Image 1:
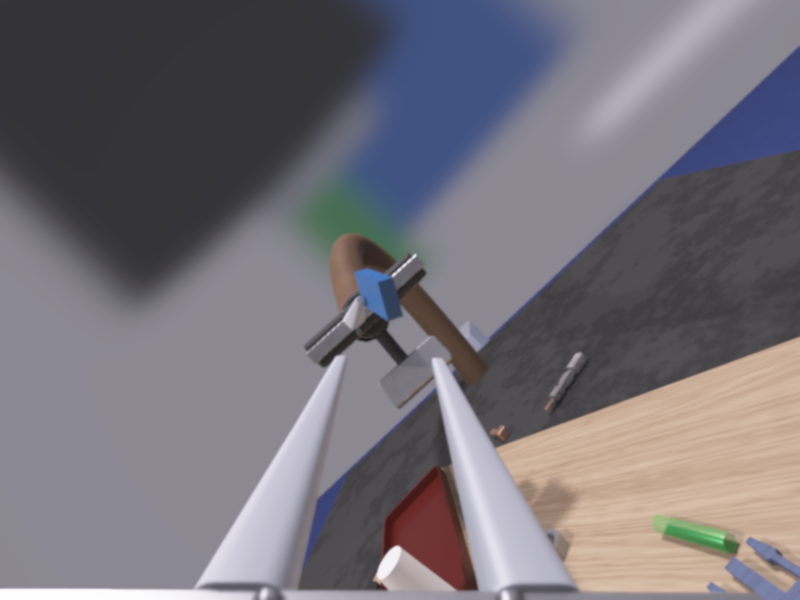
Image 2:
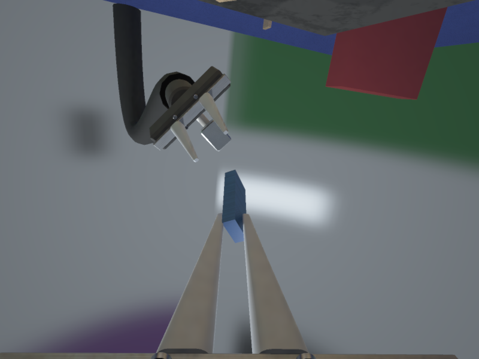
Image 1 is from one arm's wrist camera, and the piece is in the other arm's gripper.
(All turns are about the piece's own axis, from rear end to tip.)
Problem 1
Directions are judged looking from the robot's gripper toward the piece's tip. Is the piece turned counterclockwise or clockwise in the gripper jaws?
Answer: counterclockwise
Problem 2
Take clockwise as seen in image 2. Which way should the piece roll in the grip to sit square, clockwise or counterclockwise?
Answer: clockwise
